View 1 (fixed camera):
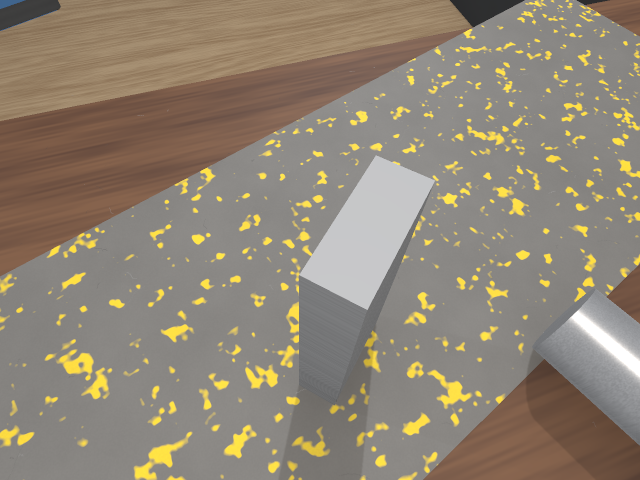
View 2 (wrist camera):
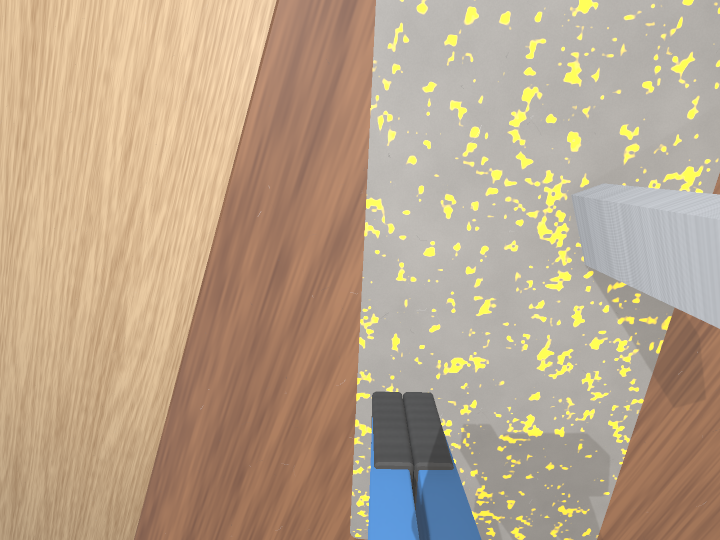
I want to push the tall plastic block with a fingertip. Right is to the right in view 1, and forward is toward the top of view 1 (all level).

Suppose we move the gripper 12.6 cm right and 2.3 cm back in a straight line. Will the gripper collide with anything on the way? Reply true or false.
false
